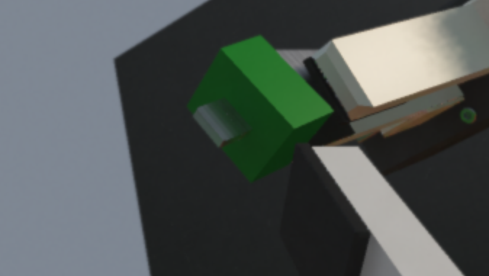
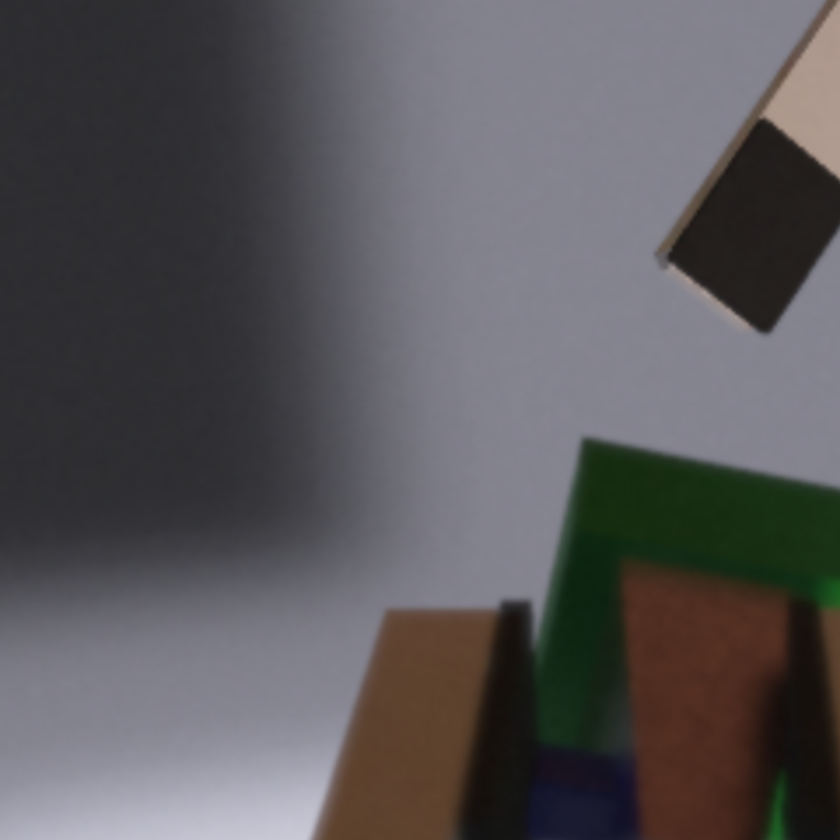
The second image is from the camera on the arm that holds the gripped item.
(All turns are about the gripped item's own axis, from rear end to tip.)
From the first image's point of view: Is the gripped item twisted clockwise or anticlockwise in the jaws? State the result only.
Anticlockwise
